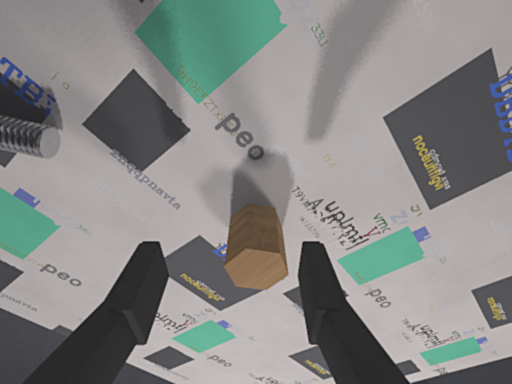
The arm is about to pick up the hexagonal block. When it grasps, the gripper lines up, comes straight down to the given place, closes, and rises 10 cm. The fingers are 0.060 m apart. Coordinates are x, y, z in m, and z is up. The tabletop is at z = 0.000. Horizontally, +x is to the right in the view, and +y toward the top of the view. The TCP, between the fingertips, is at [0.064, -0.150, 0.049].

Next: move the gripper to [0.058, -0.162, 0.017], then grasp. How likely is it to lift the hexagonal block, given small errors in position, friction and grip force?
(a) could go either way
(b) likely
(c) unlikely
c

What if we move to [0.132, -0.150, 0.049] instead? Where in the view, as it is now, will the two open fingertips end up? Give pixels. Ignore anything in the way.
[318, 258] and [451, 258]

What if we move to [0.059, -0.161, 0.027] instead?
[173, 242] and [283, 242]
